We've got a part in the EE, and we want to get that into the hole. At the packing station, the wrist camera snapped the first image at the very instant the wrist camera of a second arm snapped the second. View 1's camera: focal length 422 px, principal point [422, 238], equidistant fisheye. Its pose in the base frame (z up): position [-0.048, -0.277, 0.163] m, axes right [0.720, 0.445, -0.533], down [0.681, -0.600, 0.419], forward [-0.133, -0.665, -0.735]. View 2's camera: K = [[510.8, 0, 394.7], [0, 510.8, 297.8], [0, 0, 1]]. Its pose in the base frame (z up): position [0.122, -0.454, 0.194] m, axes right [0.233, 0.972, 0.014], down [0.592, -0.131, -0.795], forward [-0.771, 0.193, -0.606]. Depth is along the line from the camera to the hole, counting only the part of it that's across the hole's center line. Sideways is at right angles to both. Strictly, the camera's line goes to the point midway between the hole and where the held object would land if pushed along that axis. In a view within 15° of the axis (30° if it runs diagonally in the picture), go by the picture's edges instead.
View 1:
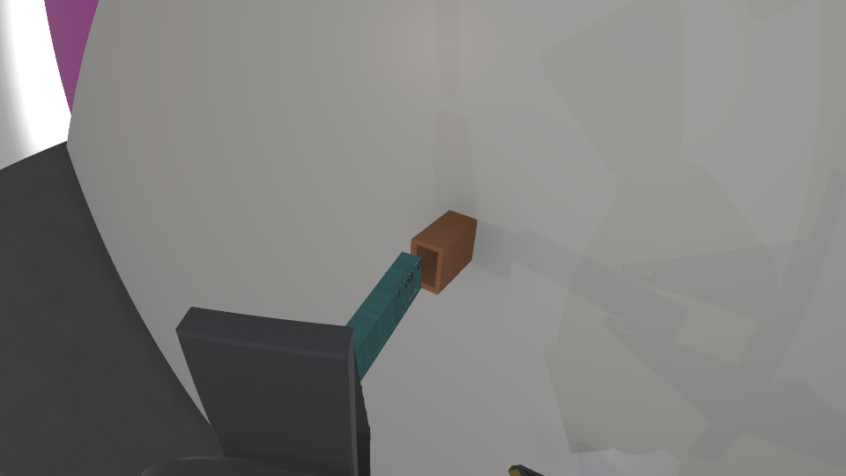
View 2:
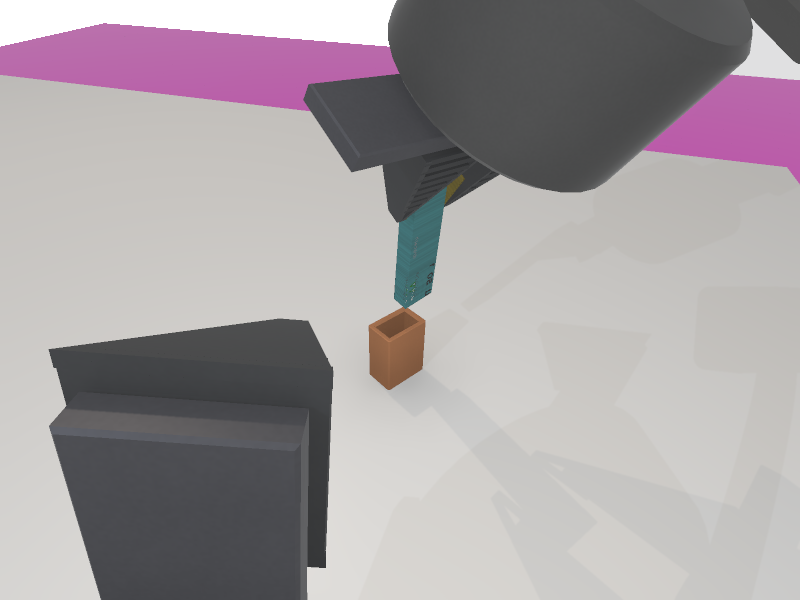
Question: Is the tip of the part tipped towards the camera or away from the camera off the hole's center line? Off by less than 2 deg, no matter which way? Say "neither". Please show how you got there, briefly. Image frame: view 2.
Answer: If it were straight, the part would be seen about 53° from end-on
It's seen about 43° from end-on
Its tail end leans 53 - 43 = 10° towards the camera, so its tip points away from the camera
Answer: away
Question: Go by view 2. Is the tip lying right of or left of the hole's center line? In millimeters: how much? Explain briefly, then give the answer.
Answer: Tip at [412, 297], hole at [397, 322]
Gap along the axis ≈ 13.2 mm
Pushed straight in, it lands at [411, 318]
Its miss has a component of 14.1 px right
Scale that way ≈ 2.04 px/mm
Offset = 14.1 / 2.04 = 6.9 mm
Answer: 6.9 mm right
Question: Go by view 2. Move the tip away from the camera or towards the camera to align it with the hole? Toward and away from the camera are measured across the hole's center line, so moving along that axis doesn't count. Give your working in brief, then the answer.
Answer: View 2: tip at [412, 297], hole at [397, 322]
View 1: tip at [412, 269], hole at [424, 267]
Let g be the gap along the axis, d the offset away from view 2's camera, and s the offset to the right in view 2
s ≈ 6.9 mm
In view 2 it looks 12.5 mm out along the axis: 0.77 g + 0.64 d - 0.01 s = 12.5
In view 1 it looks -2.7 mm across the axis (down is positive): -0.99 d + 0.15 s = -2.7
Solving: g = 13.2 mm, d = 3.8 mm
Answer: towards
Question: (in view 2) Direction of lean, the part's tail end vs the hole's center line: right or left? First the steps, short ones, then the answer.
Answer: Tip at [412, 297]
50 mm back along its center line: [421, 213]
If it were straight, that would be at [416, 201]
The difference has a component of 5.0 px right
At about 2.43 px/mm, that's 5.0 / 2.43 = 2.1 mm
Its tail end leans asin(2.1 / 50) = 2° that way, so its tip points left
Answer: right
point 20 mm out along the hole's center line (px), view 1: [398, 290]
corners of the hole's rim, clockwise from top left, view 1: [415, 245], [436, 253], [433, 288], [413, 280]
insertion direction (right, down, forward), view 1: [0.53, -0.42, 0.74]
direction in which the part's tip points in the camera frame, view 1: [0.40, -0.54, 0.74]
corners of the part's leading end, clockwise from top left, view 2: [396, 300], [419, 286], [428, 293], [405, 308]
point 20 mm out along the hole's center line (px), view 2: [398, 289]
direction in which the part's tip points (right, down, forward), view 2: [-0.05, 0.67, 0.74]
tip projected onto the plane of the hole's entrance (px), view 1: [429, 254]
